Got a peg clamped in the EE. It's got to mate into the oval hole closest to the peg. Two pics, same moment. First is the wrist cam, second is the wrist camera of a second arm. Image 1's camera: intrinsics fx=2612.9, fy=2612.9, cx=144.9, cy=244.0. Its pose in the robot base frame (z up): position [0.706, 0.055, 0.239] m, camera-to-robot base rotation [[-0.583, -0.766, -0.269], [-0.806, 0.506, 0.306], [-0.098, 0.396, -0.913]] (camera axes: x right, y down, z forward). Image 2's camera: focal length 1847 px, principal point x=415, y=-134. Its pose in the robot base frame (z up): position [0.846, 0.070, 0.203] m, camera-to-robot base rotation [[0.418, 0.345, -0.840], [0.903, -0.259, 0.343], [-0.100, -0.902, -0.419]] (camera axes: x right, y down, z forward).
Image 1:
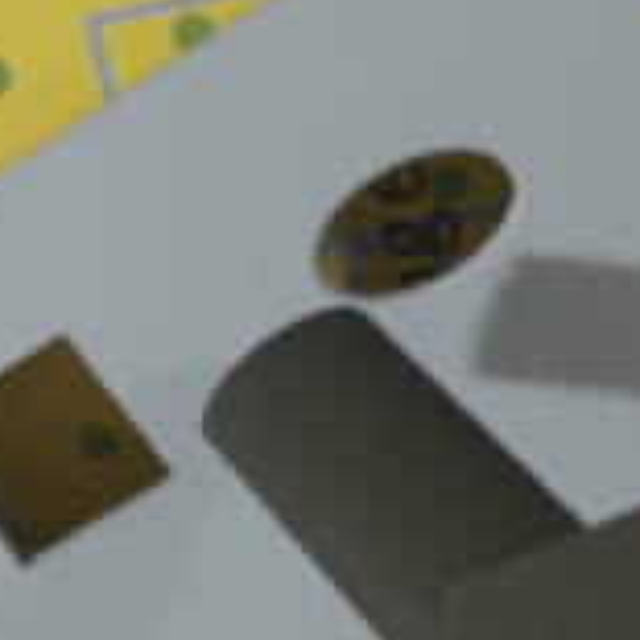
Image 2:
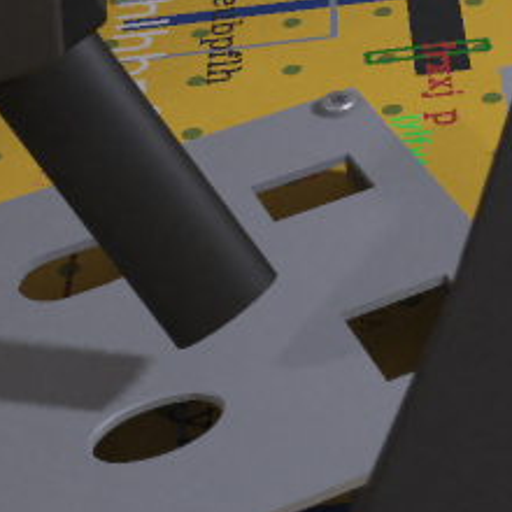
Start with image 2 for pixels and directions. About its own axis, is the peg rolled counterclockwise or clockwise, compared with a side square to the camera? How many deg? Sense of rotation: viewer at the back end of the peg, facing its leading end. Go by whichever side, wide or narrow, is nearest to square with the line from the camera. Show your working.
Across its leading end, its midline runs from x=178, y=347 to x=276, y=274
Square to the camera, that would run from x=178, y=349 to x=275, y=272
So it's rolled about 7° clockwise
Final answer: 7° clockwise
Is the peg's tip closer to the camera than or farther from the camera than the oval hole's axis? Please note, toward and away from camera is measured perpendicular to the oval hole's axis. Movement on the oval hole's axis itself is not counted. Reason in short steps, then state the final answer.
Image 2: leading end at x=227, y=310, oval hole at x=156, y=425
Image 1: leading end at x=286, y=376, oval hole at x=415, y=228
Let g be the gap along the axis, d the offset away from image 2's camera, and s the offset to the right in image 2
s ≈ 13.3 mm
In image 2 it looks 13.3 mm out along the axis: 0.77 g + 0.64 d - 0.02 s = 13.3
In image 1 it looks 13.1 mm out along the axis: 0.39 g + 0.85 d + 0.35 s = 13.1
Solving: g = 15.1 mm, d = 3.0 mm
Final answer: farther
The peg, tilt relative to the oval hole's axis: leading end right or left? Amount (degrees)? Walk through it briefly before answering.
Leading end at x=227, y=310
30 mm back along its center line: x=107, y=151
If it were straight, that would be at x=197, y=139
The difference has a component of 90.2 px left
At about 7.11 px/mm, that's 90.2 / 7.11 = 12.7 mm
Its back end leans asin(12.7 / 30) = 25° that way, so its leading end points right
Final answer: 25° right
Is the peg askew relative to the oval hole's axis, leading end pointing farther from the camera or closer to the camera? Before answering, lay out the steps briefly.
If it were straight, the peg would be seen about 53° from end-on
It's seen about 73° from end-on
Its back end leans 73 - 53 = 20° farther from the camera, so its leading end points closer to the camera
Final answer: closer
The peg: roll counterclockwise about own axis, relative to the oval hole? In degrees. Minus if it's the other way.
-8
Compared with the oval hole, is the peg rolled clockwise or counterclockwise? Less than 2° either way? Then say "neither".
clockwise
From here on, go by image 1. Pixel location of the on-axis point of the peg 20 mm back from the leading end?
x=400, y=495
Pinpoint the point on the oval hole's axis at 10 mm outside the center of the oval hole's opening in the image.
x=415, y=272
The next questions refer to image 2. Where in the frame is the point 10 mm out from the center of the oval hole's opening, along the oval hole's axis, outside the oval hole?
x=145, y=372
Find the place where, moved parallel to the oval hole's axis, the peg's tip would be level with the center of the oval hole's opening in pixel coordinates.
x=242, y=392
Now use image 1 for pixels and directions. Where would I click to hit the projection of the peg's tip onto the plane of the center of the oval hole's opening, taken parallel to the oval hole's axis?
x=294, y=303
